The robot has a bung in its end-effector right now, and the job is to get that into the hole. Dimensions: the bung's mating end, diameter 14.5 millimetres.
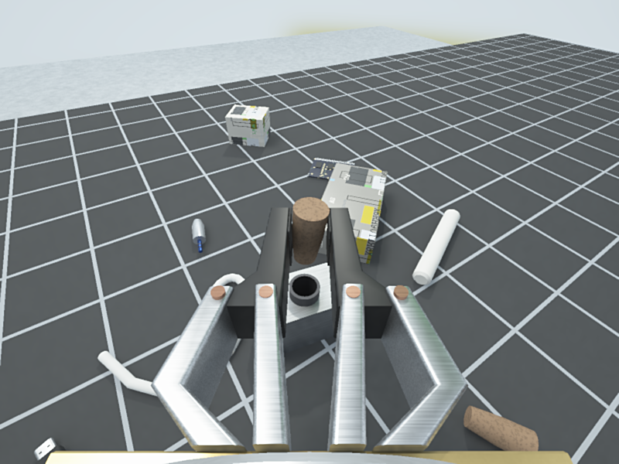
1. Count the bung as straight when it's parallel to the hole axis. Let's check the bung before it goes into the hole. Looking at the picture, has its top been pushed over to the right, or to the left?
Right

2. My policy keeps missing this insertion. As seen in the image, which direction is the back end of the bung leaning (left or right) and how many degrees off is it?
Right, 4 degrees

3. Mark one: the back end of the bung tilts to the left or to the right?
right

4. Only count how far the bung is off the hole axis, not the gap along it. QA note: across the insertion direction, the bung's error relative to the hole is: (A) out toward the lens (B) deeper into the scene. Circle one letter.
A

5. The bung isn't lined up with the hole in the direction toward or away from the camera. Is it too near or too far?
Too near

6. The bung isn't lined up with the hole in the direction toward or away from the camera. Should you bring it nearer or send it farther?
Farther
